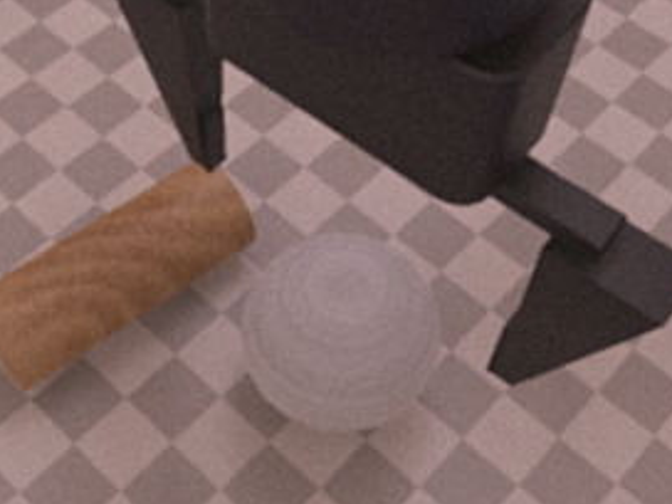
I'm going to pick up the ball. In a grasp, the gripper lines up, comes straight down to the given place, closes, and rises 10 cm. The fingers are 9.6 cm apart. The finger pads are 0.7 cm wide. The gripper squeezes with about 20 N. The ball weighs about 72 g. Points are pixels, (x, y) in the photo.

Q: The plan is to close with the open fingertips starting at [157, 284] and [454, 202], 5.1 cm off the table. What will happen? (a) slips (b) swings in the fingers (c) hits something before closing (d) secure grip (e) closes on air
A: a
